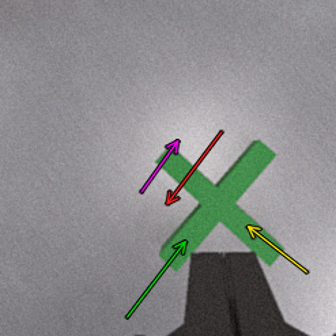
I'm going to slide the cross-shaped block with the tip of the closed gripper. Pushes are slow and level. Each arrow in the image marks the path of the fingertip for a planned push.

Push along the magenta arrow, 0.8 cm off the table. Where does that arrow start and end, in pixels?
From (141, 192) to (177, 141)

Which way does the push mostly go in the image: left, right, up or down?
up

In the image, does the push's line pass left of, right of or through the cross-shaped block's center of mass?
Left of it

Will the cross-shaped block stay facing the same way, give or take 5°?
No
